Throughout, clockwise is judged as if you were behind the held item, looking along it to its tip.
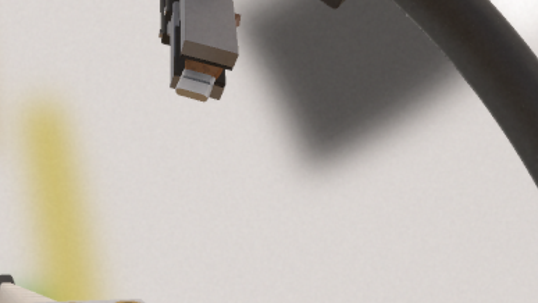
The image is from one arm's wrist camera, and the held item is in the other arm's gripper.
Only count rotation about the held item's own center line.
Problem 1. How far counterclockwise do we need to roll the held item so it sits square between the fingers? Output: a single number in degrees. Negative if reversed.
+11
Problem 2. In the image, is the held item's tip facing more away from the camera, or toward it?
Toward
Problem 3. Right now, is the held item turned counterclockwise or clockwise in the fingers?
Clockwise
